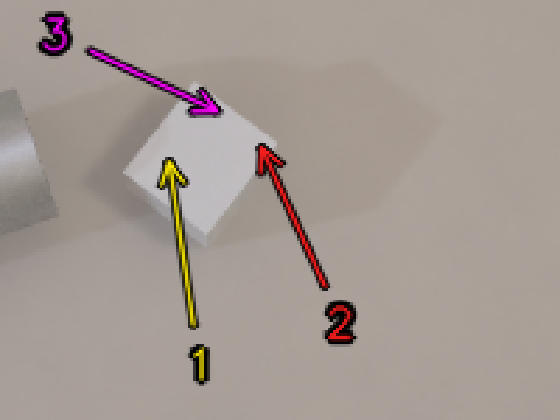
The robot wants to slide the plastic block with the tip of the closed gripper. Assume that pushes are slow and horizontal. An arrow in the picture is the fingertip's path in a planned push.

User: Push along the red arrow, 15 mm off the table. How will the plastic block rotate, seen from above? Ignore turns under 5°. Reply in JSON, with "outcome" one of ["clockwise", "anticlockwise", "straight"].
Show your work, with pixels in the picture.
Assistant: The push goes from (325, 286) to (261, 148).
In the picture, it goes mostly up.
The center of mass is at (201, 166). Projected to the push's height, it's at (201, 161).
The push's line passes right of the center of mass.
Pushing up, right of the center of mass, turns it counterclockwise.
Answer: {"outcome": "anticlockwise"}
